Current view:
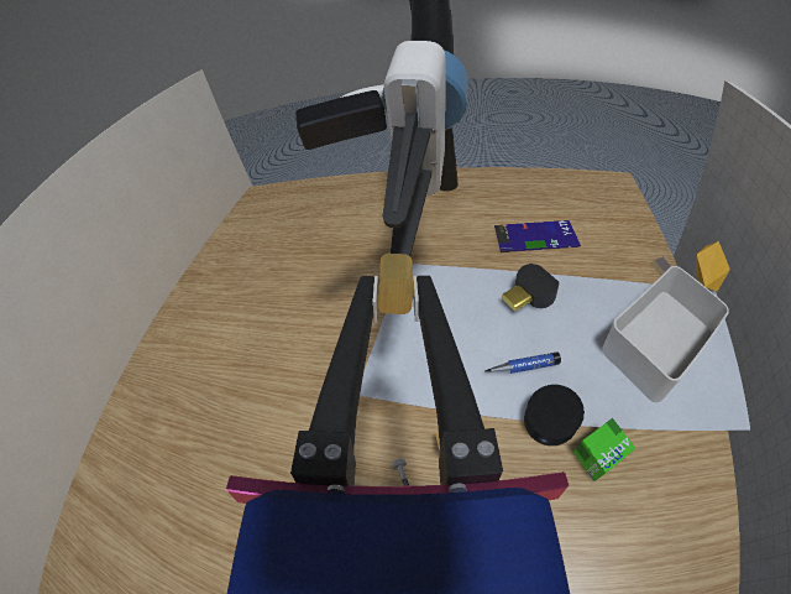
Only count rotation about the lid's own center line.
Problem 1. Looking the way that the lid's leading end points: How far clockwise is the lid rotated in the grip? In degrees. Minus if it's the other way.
5
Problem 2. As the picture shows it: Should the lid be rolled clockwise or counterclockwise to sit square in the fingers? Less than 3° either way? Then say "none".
Counterclockwise
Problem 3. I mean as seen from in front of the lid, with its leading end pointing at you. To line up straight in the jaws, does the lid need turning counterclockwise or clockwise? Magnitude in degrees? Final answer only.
Clockwise, 5°
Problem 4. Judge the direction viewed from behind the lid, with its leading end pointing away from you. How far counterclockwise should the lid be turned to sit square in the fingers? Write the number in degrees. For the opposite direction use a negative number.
5
